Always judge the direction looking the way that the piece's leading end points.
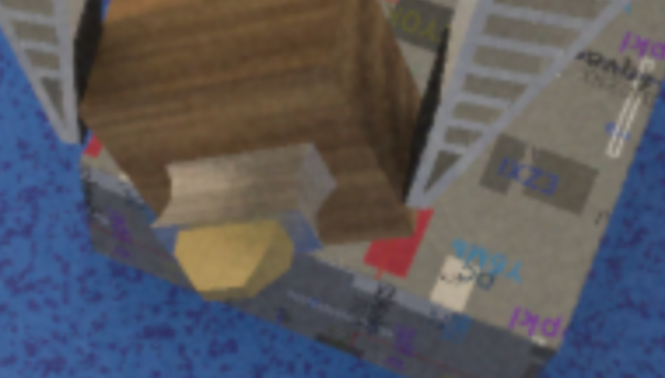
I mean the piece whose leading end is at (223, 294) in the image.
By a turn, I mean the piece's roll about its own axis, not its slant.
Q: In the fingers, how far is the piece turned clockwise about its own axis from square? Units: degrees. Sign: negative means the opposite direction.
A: +29
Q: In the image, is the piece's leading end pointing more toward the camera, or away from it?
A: toward
